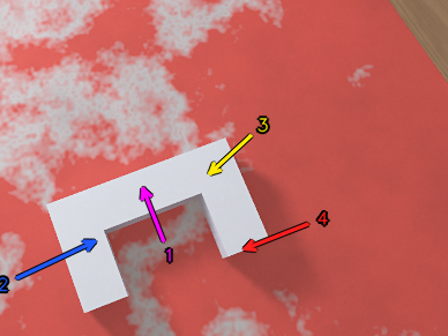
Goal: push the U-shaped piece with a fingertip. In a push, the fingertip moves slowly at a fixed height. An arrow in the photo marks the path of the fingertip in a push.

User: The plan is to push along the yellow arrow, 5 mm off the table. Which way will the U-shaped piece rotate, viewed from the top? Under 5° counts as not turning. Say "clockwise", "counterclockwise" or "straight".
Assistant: straight
